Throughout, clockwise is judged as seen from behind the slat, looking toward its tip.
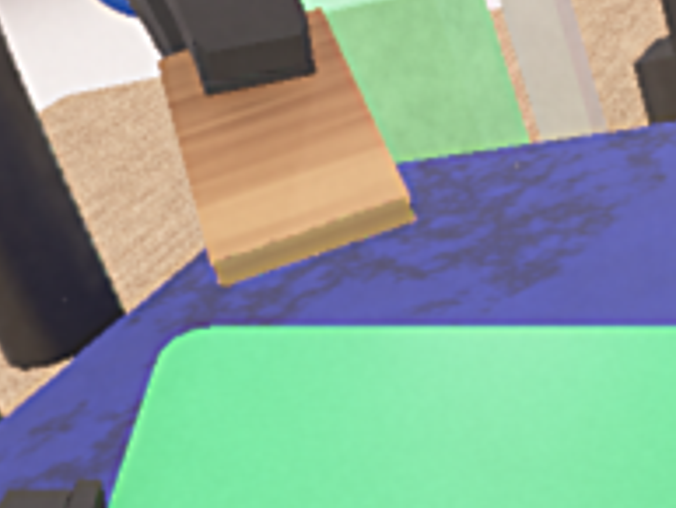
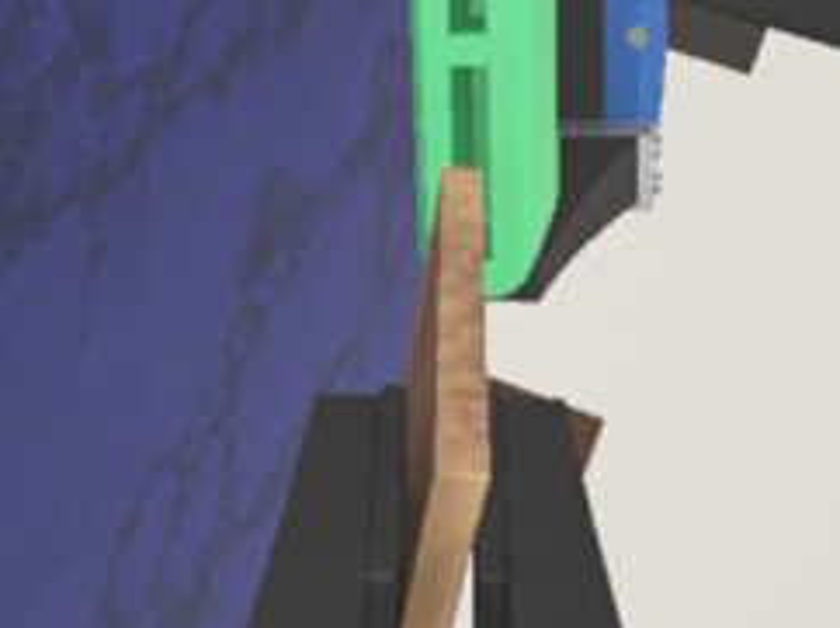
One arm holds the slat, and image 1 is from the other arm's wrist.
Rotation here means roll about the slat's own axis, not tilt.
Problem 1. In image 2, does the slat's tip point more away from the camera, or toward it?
away
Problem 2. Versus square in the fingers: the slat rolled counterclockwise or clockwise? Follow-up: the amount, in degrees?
8° clockwise
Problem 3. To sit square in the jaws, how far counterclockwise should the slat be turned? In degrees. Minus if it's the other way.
8
